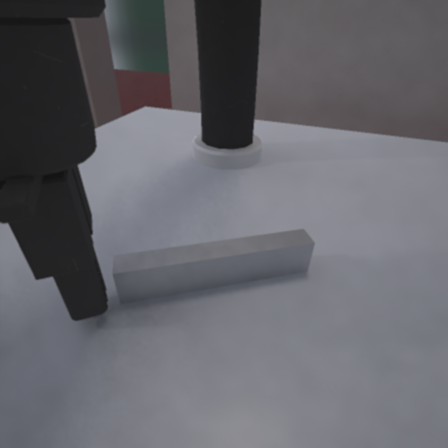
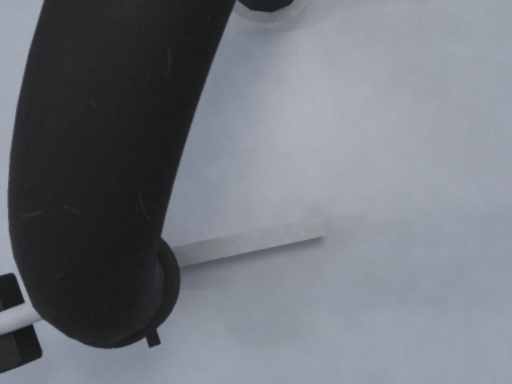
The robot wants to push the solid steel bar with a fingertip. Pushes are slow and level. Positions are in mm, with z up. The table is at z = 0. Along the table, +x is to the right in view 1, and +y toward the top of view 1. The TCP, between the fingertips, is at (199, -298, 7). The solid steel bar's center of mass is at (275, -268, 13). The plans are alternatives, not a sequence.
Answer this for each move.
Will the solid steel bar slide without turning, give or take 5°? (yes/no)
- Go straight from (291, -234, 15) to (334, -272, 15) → no
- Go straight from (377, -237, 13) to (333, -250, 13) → yes
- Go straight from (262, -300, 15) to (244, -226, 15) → no
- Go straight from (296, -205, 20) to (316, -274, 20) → no
